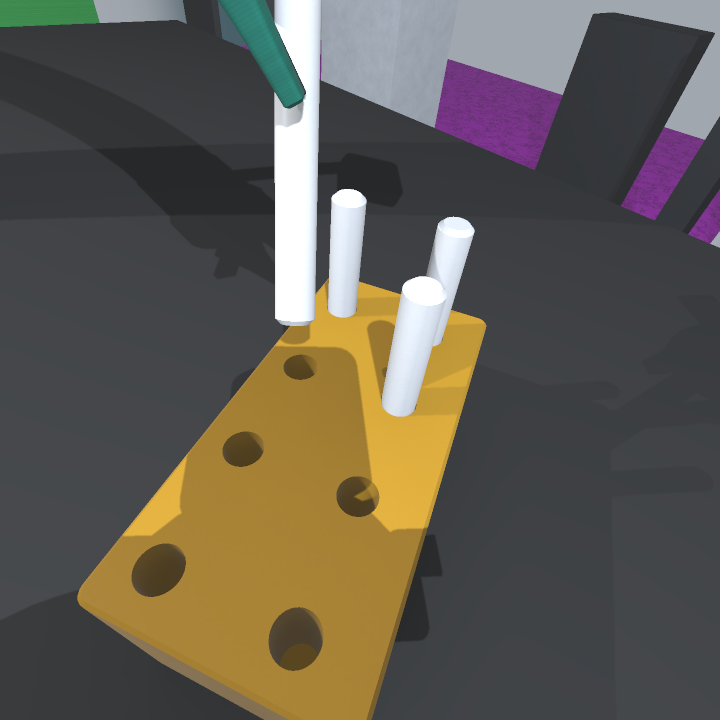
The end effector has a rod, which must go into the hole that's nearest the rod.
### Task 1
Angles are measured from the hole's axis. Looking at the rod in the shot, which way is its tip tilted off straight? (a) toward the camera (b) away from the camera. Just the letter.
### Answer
a

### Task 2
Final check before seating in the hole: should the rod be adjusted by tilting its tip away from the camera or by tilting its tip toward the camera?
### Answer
It should be adjusted by tilting its tip 32° away from the camera.

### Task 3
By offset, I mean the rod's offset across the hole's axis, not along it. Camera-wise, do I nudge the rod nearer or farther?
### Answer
farther

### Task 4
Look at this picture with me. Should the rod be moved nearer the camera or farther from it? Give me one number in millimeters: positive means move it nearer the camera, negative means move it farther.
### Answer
-6.3 mm

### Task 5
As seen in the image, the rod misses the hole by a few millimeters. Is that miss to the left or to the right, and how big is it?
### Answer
To the left, 1.2 mm

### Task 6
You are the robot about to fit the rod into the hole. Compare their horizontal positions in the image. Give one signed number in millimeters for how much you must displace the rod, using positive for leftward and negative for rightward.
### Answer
-1.2 mm

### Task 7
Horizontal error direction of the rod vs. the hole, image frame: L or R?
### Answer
L

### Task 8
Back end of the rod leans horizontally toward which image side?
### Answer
Right
